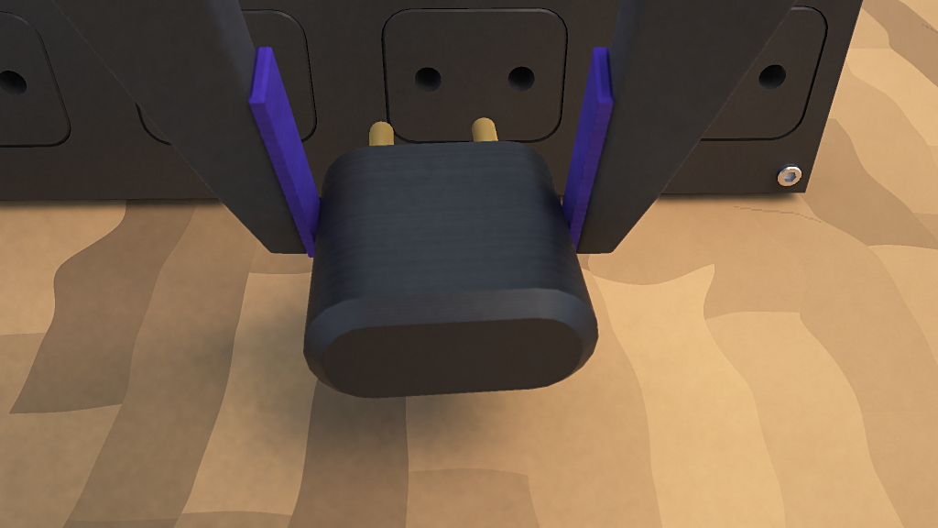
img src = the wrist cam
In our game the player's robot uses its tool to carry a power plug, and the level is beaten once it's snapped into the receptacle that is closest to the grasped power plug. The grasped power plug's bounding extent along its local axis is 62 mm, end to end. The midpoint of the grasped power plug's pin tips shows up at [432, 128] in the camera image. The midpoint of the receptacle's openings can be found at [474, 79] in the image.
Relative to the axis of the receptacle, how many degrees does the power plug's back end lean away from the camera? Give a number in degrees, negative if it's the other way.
-1

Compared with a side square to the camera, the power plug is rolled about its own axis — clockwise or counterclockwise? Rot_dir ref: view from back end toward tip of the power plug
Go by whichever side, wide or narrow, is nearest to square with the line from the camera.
Clockwise

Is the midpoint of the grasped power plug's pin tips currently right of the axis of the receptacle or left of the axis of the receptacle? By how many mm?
Left, 8.3 mm

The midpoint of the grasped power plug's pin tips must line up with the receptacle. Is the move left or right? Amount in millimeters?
Right, 8.3 mm

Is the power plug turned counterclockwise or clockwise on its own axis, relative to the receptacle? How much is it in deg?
0 degrees

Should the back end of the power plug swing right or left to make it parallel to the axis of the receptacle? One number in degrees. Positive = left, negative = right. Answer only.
4

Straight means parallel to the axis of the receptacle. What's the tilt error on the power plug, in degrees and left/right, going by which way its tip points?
4° left

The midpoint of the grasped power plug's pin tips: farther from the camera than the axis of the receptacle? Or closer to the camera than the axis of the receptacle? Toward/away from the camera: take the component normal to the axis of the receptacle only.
Farther

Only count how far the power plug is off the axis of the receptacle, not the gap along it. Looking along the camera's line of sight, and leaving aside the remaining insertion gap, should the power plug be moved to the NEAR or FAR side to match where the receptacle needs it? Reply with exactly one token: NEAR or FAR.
NEAR
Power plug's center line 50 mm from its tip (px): [448, 299]
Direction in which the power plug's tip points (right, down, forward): [-0.08, -0.60, 0.79]
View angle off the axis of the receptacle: 25 degrees
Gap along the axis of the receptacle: 17.9 mm
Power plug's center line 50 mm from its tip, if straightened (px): [426, 303]
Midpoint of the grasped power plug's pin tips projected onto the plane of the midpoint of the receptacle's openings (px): [434, 86]
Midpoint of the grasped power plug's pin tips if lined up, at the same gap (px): [476, 121]
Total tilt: 4 degrees
